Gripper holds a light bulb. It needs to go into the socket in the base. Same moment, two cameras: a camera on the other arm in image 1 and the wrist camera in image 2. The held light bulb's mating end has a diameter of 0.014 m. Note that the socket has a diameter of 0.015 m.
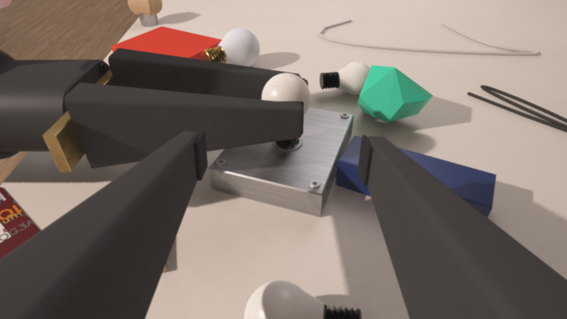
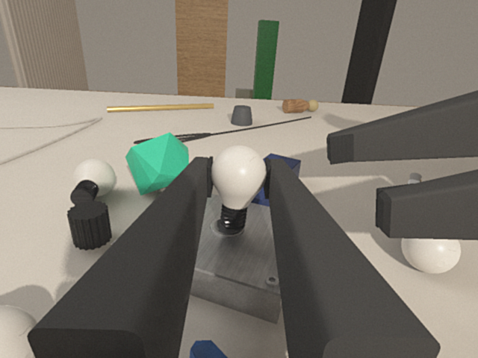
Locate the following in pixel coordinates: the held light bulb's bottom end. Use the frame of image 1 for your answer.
(286, 141)
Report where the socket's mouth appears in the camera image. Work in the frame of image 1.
(287, 140)
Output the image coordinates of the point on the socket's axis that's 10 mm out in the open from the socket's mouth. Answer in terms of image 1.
(287, 127)
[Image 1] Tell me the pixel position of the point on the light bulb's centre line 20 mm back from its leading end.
(286, 114)
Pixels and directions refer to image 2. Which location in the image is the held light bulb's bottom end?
(232, 224)
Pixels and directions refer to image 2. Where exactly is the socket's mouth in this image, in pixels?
(227, 225)
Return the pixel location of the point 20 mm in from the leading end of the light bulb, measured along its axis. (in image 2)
(236, 191)
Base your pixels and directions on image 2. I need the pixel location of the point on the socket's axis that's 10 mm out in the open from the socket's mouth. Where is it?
(228, 209)
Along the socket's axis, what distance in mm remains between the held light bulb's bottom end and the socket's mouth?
1.4 mm
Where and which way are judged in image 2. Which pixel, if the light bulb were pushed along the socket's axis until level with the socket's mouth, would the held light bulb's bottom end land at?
(232, 226)
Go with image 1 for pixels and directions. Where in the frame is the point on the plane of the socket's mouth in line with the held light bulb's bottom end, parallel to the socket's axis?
(286, 143)
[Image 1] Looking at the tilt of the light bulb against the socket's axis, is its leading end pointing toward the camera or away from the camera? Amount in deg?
3° away
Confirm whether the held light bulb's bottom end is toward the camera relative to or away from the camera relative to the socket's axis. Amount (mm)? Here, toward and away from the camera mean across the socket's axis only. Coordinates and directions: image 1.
2.6 mm toward
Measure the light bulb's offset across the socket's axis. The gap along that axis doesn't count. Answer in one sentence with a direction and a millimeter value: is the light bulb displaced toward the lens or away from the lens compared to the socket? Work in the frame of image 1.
It is displaced 2.6 mm toward the lens.
